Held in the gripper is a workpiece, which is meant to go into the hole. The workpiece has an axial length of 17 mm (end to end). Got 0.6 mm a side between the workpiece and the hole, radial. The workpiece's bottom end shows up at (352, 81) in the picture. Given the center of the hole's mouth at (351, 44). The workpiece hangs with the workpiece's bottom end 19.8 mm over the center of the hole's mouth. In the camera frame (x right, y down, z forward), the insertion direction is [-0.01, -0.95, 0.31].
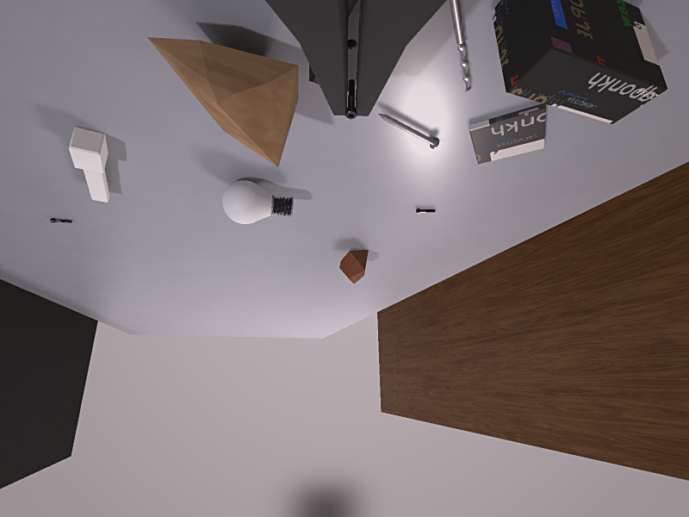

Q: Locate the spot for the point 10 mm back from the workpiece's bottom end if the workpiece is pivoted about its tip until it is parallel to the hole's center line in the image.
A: (352, 101)

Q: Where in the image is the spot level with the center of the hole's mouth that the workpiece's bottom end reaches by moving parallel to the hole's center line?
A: (351, 45)

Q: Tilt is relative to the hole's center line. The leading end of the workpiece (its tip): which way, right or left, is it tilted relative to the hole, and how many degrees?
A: Right, 2°

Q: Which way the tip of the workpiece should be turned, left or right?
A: It should be turned to the left.

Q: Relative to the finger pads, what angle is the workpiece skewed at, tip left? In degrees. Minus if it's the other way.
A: 0

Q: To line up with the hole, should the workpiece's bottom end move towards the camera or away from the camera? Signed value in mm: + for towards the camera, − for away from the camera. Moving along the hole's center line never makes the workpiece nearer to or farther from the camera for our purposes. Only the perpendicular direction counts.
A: 0.7

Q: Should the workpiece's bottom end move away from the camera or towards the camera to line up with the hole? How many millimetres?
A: 0.7 mm towards

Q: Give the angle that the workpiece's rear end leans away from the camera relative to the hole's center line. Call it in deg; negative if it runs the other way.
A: -1

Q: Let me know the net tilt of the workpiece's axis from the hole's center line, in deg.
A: 2
